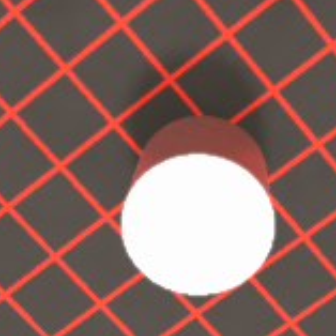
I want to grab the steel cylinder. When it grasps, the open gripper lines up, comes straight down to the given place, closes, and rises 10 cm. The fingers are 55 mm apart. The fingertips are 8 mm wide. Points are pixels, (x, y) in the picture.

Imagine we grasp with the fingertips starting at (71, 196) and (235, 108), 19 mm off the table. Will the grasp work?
No
